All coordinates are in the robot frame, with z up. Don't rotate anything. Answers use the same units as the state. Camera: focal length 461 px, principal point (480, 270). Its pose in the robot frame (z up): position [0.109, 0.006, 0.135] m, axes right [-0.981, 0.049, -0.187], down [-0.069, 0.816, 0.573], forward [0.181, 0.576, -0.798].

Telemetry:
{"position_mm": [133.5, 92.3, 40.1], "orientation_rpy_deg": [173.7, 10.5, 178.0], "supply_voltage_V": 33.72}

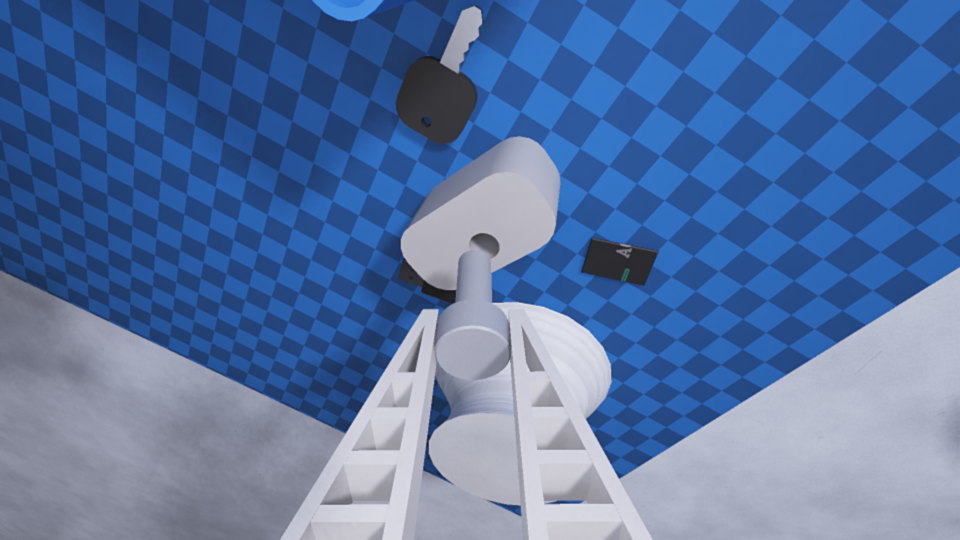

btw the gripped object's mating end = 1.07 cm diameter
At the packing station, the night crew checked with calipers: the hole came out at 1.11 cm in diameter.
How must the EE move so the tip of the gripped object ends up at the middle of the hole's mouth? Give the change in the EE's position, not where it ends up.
[-0.3, 3.1, -15.4]
